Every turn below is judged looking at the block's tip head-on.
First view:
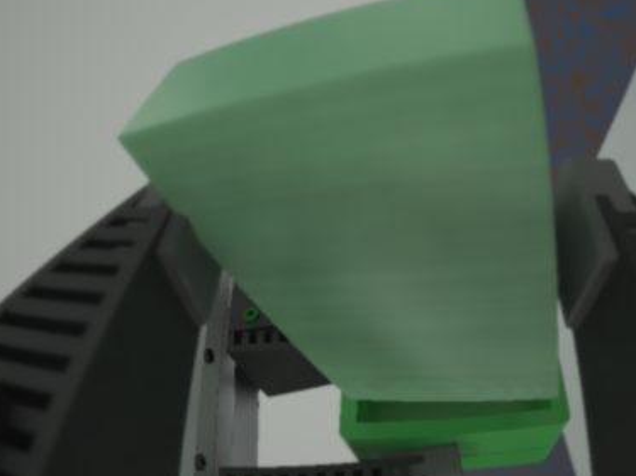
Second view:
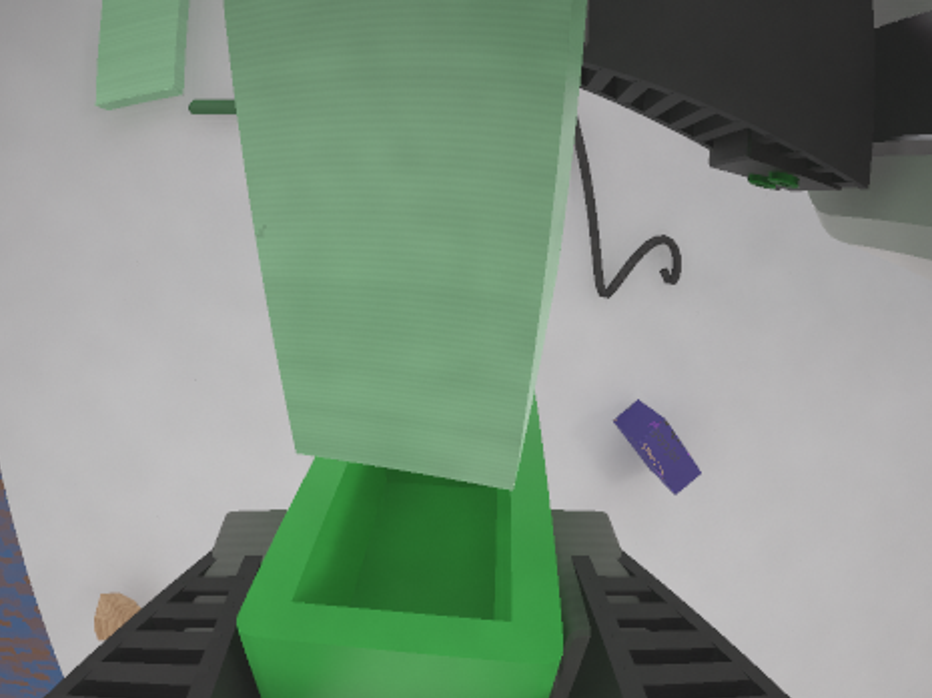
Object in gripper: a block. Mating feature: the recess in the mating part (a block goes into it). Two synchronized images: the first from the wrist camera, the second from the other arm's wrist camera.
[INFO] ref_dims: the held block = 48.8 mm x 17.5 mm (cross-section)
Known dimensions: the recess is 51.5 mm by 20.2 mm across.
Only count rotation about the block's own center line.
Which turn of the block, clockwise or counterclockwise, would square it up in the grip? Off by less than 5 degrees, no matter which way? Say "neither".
Clockwise
